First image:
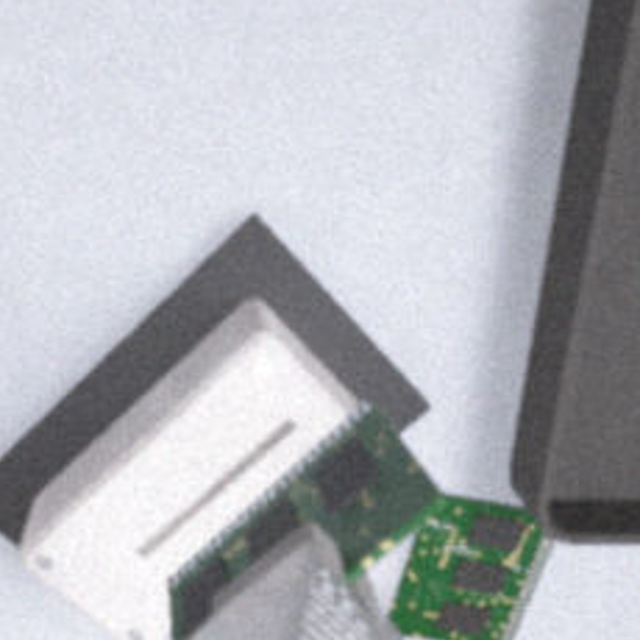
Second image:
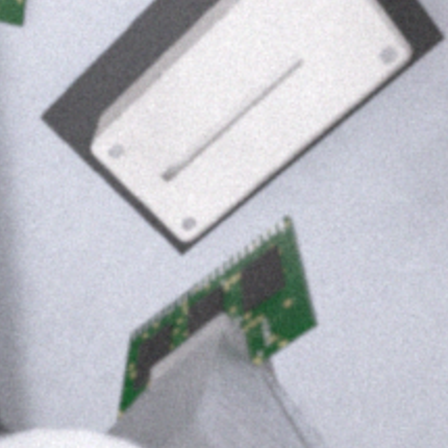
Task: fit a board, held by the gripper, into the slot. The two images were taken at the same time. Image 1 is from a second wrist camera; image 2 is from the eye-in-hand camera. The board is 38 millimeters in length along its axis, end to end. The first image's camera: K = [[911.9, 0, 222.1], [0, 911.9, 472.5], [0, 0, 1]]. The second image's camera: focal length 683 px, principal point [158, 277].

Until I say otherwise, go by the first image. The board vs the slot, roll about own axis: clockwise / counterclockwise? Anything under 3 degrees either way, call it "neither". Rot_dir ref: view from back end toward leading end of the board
neither
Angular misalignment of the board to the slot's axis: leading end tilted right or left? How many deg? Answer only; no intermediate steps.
left, 3 degrees
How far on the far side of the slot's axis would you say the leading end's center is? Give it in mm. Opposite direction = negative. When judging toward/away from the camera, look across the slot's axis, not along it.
-21
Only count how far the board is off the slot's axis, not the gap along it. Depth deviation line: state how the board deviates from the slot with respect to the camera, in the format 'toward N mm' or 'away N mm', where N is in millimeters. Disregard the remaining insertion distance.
toward 21 mm
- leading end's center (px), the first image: [267, 493]
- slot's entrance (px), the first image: [213, 491]
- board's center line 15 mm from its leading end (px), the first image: [281, 533]
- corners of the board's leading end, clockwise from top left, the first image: [167, 576], [366, 397], [373, 404], [174, 582]
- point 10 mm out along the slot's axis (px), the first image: [214, 512]
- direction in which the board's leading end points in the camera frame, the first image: [-0.09, -0.39, 0.92]
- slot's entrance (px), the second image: [230, 121]
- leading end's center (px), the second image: [206, 279]
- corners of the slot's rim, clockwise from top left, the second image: [160, 175], [298, 53], [305, 62], [168, 183]
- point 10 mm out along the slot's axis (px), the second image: [233, 132]
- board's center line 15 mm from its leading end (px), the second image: [206, 318]
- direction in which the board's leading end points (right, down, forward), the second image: [0.06, -0.52, 0.85]
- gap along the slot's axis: 45 mm
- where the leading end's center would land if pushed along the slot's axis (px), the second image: [198, 200]
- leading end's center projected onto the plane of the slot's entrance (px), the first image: [249, 396]
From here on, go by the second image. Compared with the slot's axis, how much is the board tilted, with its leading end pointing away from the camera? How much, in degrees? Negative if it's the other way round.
-2
